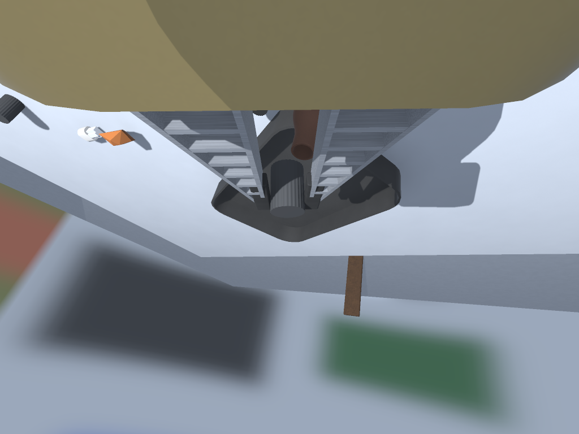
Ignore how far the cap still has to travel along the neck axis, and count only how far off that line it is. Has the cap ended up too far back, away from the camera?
Yes

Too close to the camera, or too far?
Too far.

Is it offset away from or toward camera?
Away

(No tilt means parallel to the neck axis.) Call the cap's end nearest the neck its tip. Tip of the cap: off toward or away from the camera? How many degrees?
Toward, 7.3°

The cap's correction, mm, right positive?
6.7 mm

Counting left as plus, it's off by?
6.7 mm

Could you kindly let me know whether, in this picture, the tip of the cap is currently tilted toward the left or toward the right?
The tip is tilted toward the left.

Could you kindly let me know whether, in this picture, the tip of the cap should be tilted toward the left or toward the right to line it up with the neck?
The tip should be tilted toward the right.
